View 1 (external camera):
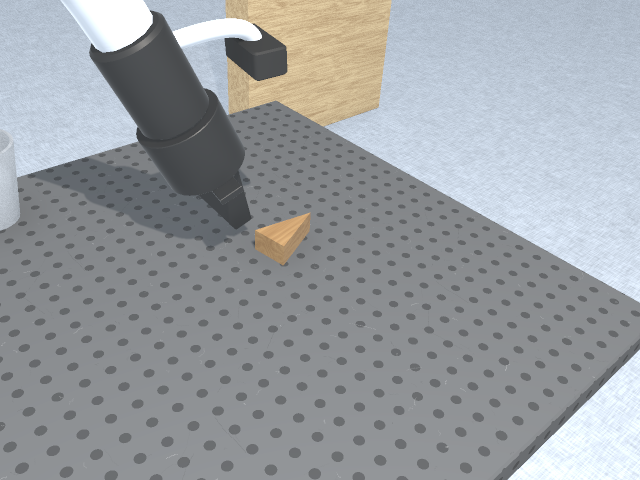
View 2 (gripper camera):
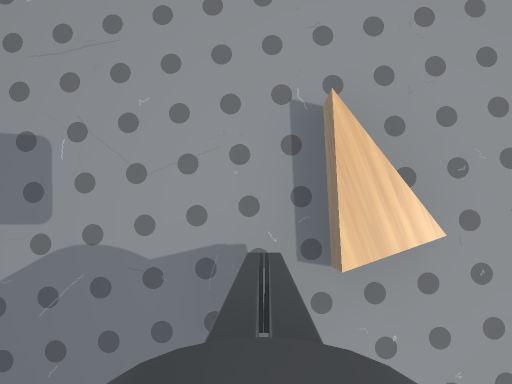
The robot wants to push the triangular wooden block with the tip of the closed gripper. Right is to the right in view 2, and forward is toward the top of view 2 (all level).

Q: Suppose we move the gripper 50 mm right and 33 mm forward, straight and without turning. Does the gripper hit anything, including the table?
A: Yes.

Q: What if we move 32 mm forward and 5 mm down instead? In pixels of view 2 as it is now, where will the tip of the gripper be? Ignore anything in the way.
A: (263, 183)

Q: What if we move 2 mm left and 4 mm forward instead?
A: (257, 262)

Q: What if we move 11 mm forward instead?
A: (263, 243)
